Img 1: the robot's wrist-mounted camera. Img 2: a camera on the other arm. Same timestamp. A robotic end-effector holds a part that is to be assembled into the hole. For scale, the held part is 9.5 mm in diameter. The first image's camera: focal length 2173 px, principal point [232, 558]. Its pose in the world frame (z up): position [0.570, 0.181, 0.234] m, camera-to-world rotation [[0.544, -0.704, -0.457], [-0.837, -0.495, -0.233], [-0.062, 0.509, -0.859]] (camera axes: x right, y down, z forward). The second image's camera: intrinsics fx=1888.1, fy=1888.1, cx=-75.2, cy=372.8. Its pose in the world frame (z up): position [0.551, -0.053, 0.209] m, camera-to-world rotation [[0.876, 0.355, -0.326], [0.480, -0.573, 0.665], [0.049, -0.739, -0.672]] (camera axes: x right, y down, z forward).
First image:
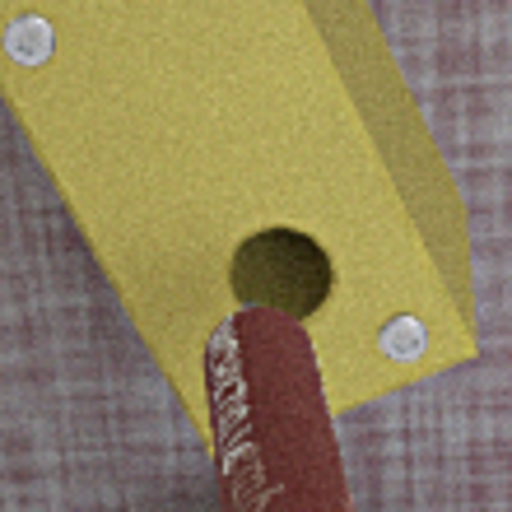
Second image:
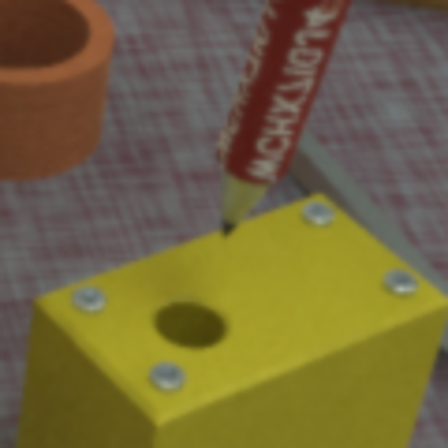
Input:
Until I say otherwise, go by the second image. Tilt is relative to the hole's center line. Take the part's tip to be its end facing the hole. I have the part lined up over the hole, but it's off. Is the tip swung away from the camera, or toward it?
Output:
Away from the camera.
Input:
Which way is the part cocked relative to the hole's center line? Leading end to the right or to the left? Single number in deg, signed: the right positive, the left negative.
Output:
-6
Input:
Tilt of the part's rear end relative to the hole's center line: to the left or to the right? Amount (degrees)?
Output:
right, 6 degrees
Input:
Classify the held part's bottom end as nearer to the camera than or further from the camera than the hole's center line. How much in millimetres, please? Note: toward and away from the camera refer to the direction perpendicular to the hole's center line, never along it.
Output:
further, 3.1 mm
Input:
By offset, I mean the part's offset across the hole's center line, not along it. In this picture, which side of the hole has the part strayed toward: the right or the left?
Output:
It has strayed toward the right.
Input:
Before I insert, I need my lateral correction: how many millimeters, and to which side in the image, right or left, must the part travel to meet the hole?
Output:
2.3 mm, left
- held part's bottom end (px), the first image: [248, 305]
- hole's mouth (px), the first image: [280, 279]
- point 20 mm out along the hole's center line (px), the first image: [270, 369]
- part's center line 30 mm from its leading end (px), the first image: [273, 435]
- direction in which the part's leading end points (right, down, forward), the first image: [-0.06, -0.44, 0.90]
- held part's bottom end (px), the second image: [225, 235]
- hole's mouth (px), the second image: [190, 321]
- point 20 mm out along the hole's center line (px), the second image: [212, 206]
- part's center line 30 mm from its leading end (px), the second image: [287, 62]
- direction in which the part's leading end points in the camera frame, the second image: [-0.14, 0.65, 0.75]
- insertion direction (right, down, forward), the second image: [-0.05, 0.74, 0.67]
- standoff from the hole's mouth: 13.4 mm
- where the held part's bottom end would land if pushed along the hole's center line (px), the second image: [210, 310]
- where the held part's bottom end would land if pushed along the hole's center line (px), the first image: [256, 248]
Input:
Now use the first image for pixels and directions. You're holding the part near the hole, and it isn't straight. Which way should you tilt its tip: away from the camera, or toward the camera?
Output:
toward
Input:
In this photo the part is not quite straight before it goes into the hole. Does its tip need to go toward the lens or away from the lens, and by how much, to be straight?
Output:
Toward the lens, 5°
